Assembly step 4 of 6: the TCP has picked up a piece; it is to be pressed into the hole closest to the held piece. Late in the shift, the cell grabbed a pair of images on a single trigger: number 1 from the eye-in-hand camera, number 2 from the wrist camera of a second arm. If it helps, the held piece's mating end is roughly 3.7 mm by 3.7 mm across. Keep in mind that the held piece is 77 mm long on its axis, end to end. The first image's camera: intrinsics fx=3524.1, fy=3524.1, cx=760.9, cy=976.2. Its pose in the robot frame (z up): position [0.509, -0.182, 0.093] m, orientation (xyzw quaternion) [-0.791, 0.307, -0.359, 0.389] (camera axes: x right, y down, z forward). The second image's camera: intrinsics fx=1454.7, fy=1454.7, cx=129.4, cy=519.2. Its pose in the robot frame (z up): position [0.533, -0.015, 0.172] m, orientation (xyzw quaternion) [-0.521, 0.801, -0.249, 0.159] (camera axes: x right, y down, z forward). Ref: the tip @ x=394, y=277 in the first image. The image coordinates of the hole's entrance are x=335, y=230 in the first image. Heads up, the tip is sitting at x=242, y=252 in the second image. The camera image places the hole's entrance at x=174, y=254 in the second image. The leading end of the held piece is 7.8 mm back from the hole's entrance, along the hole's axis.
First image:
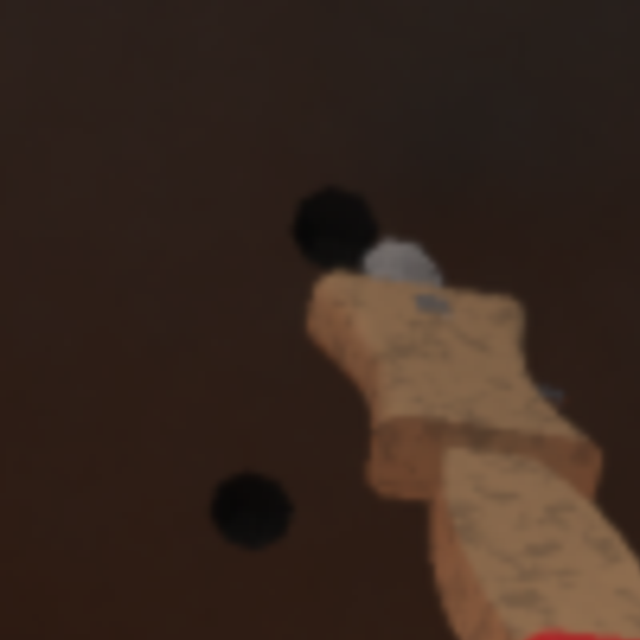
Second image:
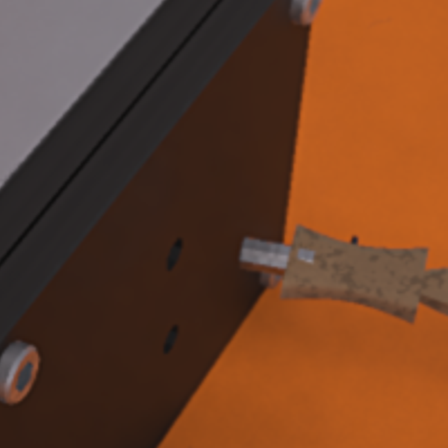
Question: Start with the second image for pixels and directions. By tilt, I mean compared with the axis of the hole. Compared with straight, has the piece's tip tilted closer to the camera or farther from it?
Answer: Closer to the camera.

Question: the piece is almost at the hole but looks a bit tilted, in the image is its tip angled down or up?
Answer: its tip is angled down.

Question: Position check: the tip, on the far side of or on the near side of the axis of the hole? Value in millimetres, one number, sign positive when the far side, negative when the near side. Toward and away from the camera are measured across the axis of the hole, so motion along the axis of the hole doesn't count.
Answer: 1.5

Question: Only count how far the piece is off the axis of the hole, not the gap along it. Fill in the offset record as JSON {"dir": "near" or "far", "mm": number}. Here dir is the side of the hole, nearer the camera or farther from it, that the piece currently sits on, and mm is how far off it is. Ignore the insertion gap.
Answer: {"dir": "far", "mm": 1.5}
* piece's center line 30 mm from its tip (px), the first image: x=520, y=539
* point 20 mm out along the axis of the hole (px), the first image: x=297, y=352
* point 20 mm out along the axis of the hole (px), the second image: x=317, y=311
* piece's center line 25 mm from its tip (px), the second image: x=440, y=289
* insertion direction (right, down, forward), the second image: [-0.87, -0.40, 0.27]
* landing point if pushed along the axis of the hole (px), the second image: x=187, y=231
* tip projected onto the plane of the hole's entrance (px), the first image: x=405, y=232
